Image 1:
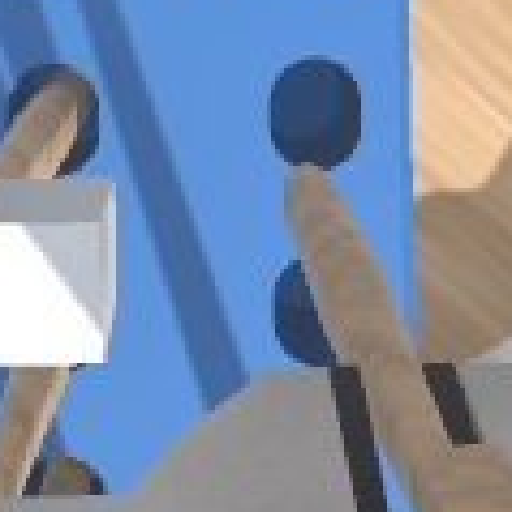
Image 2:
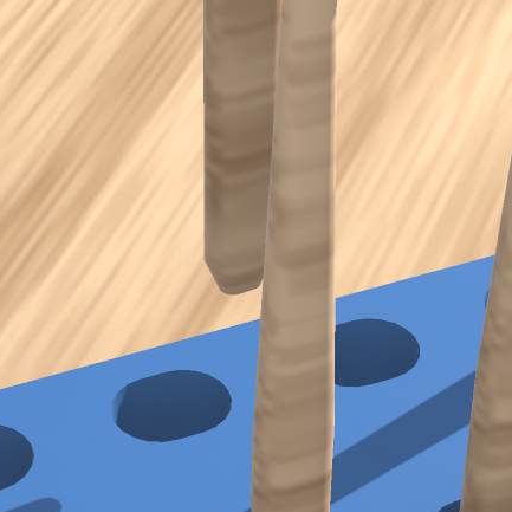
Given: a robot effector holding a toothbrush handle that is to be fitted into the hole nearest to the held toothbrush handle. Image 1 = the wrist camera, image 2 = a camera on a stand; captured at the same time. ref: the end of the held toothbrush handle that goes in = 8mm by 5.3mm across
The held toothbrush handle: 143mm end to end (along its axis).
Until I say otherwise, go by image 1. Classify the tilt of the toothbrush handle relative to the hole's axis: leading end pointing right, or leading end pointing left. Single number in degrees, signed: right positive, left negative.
0.0
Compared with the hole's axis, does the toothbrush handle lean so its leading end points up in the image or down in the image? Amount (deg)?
0.0 degrees
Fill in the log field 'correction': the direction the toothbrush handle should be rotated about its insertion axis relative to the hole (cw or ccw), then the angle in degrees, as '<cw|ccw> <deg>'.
cw 4.4
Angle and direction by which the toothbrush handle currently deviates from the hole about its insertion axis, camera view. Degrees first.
4.4° counterclockwise
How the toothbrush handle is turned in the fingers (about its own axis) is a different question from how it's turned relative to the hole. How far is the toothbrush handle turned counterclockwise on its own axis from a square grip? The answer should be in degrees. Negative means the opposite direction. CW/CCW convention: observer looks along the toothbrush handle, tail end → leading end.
4.4
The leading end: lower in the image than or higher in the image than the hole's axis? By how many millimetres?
Lower, 7 mm
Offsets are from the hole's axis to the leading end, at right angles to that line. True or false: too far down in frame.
True
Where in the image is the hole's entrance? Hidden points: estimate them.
(315, 114)
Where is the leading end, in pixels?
(305, 195)
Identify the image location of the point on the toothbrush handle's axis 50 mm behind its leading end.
(344, 281)
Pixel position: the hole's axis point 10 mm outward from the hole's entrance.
(321, 123)
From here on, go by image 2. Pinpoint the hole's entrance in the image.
(171, 405)
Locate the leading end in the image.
(239, 283)
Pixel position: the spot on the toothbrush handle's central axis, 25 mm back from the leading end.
(242, 87)
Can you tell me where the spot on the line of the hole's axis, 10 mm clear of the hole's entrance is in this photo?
(170, 338)
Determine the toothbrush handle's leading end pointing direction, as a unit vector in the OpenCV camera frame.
[0.04, 0.74, 0.67]
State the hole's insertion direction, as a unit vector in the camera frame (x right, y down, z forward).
[0.04, 0.74, 0.67]
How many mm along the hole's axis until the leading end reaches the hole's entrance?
17 mm
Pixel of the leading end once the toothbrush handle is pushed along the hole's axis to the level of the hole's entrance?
(238, 401)
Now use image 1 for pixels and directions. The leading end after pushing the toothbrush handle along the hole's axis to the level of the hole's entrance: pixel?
(296, 174)
